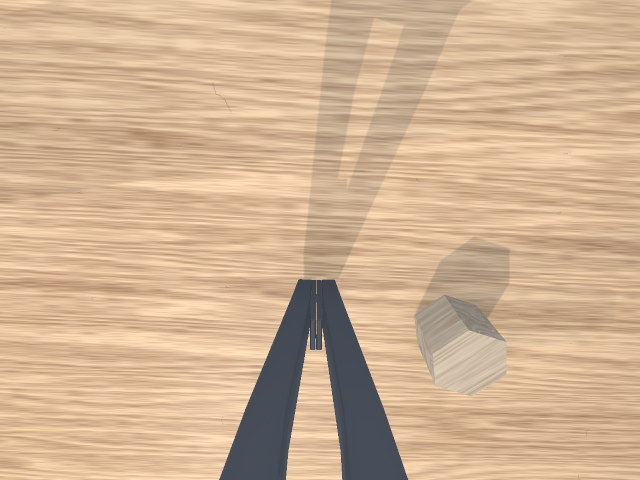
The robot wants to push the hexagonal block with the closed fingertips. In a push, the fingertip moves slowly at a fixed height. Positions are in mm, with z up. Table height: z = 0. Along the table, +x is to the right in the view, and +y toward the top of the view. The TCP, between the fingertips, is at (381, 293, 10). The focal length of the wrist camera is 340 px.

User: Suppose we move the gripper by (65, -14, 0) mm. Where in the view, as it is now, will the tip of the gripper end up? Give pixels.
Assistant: (439, 316)

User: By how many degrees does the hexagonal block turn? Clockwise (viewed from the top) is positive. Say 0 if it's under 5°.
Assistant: 21

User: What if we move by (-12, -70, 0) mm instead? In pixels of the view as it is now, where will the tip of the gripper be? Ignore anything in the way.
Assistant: (296, 398)

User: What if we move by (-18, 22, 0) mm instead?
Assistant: (279, 253)
